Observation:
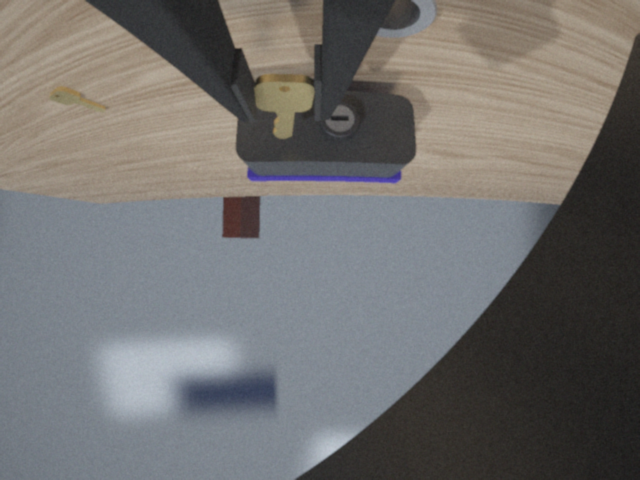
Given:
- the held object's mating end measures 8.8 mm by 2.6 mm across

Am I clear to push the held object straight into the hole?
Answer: Not yet. Swing the held object's rear end 7° left and 5° towards the camera, pivoting on its leading end. Shift the held object 28.4 mm right and 11.5 mm away from the camera. Then slide it straight in.
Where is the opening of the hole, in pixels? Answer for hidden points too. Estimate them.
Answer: (339, 118)
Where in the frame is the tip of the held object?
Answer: (282, 136)
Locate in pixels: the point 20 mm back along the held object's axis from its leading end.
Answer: (283, 116)
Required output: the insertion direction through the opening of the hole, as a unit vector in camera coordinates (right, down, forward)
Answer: [0.00, 0.00, 1.00]
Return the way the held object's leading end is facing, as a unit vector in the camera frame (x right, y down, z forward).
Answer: [-0.12, 0.08, 0.99]
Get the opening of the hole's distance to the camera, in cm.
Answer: 16.1 cm
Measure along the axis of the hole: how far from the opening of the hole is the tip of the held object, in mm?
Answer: 7.3 mm
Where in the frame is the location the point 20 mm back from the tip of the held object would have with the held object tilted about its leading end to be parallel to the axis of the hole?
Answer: (277, 120)
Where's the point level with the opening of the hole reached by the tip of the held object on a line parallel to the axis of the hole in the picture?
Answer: (283, 140)
